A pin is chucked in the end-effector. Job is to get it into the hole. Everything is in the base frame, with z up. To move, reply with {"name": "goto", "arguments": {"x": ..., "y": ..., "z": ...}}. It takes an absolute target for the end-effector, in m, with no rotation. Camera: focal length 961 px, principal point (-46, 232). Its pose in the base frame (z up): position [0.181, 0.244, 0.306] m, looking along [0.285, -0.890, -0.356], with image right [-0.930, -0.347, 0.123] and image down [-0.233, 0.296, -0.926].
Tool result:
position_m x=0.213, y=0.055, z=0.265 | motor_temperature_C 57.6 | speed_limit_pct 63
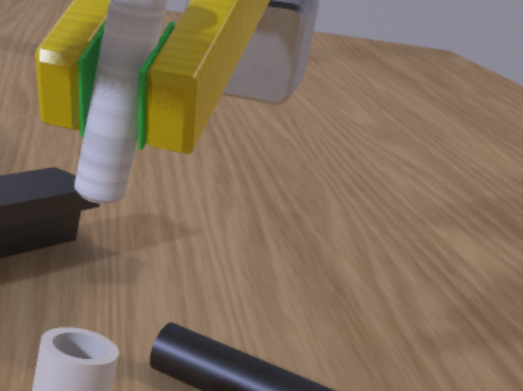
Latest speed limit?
63%
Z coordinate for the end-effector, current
0.265 m
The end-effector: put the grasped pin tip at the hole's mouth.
{"name": "goto", "arguments": {"x": 0.209, "y": 0.070, "z": 0.237}}
